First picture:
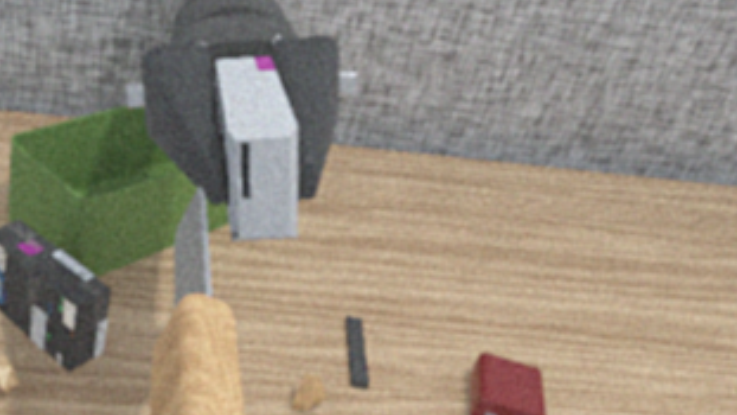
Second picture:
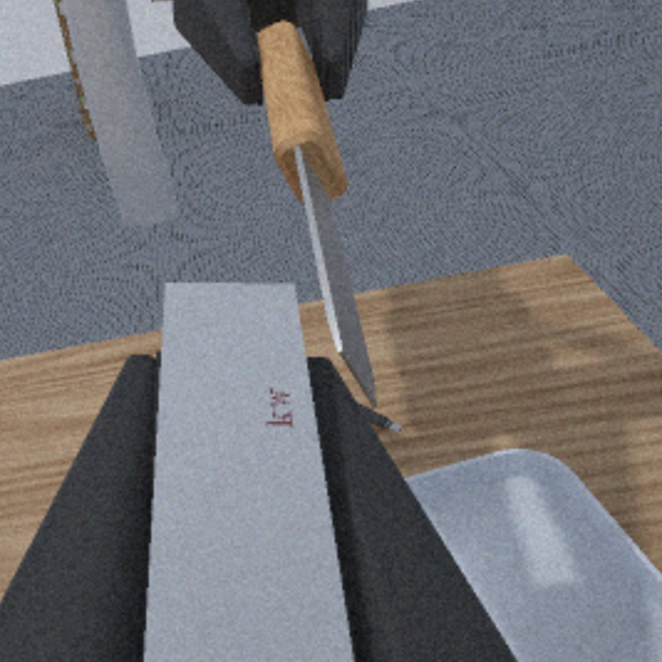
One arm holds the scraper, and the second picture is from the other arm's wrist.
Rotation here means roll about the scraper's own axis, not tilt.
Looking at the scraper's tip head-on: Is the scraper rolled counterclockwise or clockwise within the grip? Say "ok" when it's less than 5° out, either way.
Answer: Counterclockwise
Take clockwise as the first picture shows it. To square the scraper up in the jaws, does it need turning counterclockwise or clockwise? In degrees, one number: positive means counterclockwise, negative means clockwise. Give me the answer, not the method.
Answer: 24
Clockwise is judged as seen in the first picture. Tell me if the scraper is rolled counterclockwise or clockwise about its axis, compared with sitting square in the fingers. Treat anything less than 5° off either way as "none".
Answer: Clockwise
